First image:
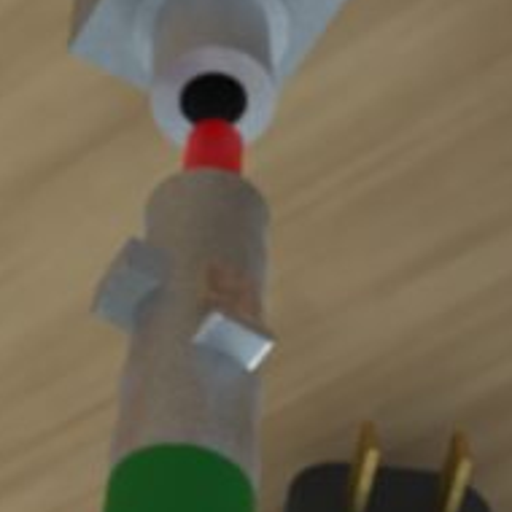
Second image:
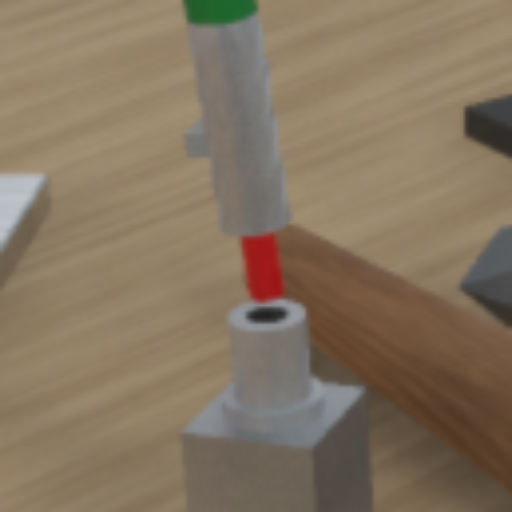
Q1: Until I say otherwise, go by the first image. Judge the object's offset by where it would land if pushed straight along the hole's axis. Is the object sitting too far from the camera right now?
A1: Yes

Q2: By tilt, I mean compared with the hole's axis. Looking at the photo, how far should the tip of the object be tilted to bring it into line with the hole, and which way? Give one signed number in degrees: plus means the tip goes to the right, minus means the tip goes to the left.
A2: -4°
